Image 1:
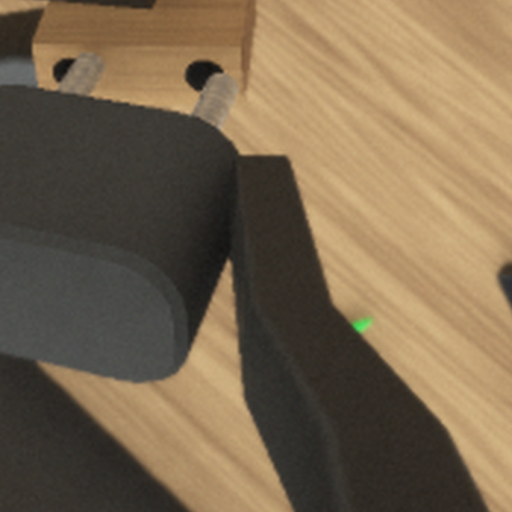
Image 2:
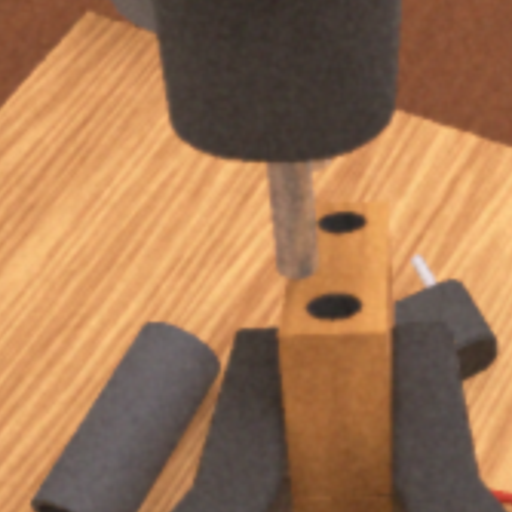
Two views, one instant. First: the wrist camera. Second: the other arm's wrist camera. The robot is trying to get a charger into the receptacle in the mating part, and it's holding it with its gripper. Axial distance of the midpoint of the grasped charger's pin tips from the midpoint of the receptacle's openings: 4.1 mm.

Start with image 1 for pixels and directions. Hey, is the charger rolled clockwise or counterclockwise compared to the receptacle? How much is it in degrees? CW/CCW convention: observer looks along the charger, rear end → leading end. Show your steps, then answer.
Across its leading end, its midline runs from (78, 60) to (239, 86)
Matched to the receptacle, that would run from (78, 62) to (239, 84)
So it's rolled about 2° clockwise
Final answer: clockwise, 2 degrees
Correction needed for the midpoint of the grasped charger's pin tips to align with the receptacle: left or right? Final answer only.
left
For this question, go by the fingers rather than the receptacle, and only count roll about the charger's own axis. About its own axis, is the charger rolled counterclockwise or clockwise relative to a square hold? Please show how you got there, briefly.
Across its leading end, its midline runs from (78, 60) to (239, 86)
Square in the fingers, that would run from (78, 57) to (239, 90)
So it's rolled about 3° counterclockwise
Final answer: counterclockwise
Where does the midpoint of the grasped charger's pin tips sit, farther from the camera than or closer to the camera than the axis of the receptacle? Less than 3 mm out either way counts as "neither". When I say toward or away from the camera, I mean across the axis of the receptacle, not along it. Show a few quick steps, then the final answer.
Image 1: leading end at (157, 73), receptacle at (137, 75)
Image 2: leading end at (306, 213), receptacle at (338, 262)
Let g be the gap along the axis, d the offset away from image 1's camera, and s the offset to the right in image 1
s ≈ 2.5 mm
In image 1 it looks -0.9 mm out along the axis: 0.6 g + 0.8 d - 0.01 s = -0.9
In image 2 it looks 5.4 mm out along the axis: 0.88 g - 0.16 d + 0.44 s = 5.4
Solving: g = 4.1 mm, d = -4.2 mm
Final answer: closer
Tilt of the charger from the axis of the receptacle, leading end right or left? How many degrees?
right, 10 degrees
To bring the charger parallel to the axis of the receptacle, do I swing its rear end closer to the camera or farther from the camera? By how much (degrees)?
closer, 4 degrees
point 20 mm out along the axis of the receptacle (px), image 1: (114, 165)
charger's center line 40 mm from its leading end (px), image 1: (42, 276)
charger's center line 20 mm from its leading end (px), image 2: (292, 52)
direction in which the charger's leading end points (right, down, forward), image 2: [0.01, 0.80, 0.60]
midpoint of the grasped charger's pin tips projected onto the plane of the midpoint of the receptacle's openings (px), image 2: (308, 247)
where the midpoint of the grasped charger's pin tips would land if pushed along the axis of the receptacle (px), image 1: (161, 56)
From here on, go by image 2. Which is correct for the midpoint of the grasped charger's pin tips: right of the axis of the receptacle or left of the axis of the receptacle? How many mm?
left, 3.1 mm
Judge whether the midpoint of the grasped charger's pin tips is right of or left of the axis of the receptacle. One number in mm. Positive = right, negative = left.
-3.1
